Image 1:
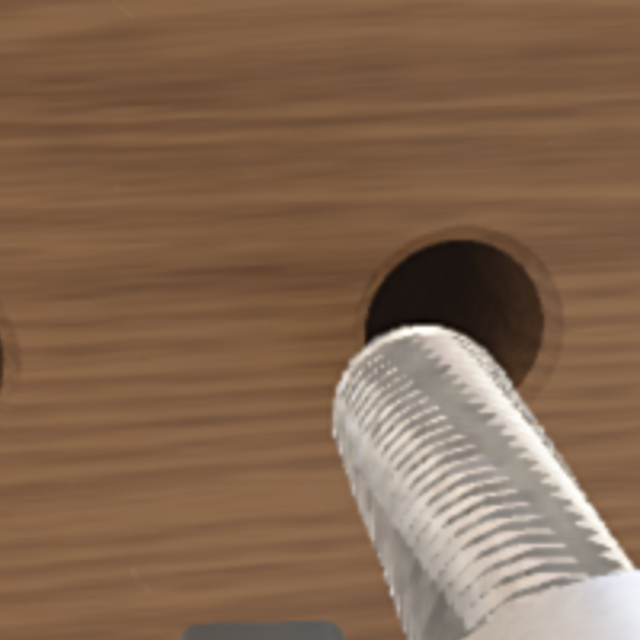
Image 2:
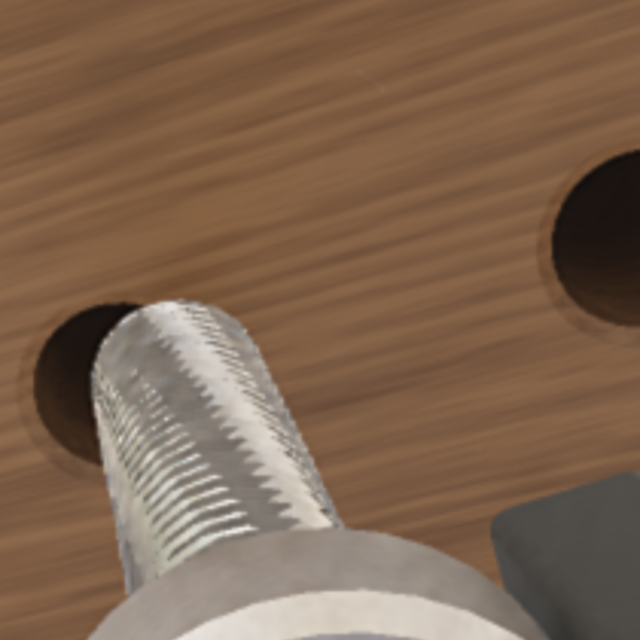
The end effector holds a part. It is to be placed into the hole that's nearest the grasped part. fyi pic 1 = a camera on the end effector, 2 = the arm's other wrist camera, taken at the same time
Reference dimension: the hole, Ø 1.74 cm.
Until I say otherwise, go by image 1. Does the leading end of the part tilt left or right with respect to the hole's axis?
Right
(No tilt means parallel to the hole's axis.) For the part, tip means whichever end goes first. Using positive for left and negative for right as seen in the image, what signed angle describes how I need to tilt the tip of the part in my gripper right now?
6°
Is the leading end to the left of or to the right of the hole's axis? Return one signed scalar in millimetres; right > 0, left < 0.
-6.8
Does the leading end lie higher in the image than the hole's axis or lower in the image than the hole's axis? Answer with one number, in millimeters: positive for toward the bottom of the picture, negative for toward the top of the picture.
3.7
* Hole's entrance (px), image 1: (458, 334)
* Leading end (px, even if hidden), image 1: (419, 409)
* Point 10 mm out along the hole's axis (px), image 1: (486, 359)
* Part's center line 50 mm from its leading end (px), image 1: (518, 604)
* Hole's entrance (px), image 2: (118, 390)
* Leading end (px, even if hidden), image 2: (175, 379)
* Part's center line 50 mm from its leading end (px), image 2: (236, 563)
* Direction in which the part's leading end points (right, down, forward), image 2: [0.07, -0.34, 0.94]
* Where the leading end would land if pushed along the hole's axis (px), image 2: (176, 340)
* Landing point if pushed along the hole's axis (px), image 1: (386, 374)
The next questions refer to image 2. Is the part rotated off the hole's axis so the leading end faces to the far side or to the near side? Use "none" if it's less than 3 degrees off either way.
none
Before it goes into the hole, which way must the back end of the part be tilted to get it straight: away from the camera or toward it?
The back end must be tilted 2° away from the camera.
